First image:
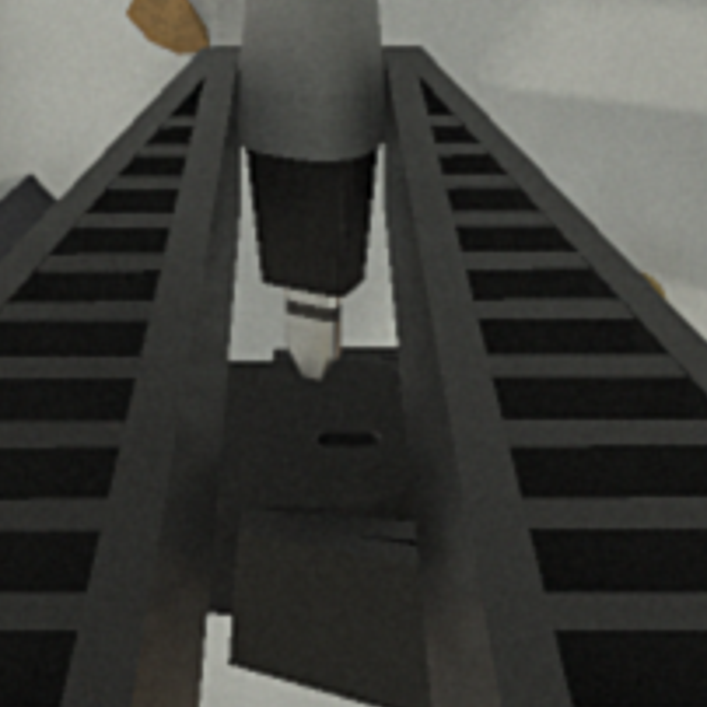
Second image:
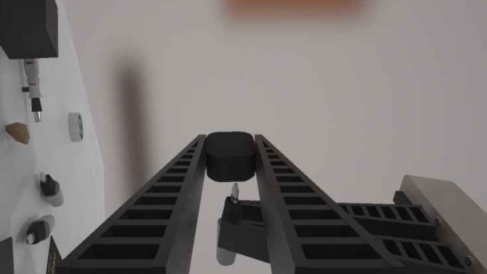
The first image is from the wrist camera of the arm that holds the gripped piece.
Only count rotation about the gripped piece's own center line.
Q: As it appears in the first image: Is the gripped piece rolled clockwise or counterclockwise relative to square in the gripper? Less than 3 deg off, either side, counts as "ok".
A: clockwise
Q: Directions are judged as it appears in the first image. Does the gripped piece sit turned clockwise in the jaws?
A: yes
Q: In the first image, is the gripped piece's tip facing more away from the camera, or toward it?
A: away
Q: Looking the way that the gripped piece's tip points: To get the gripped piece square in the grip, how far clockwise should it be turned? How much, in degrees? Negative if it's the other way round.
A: -27
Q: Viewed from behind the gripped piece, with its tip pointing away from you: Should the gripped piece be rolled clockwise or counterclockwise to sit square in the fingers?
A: counterclockwise
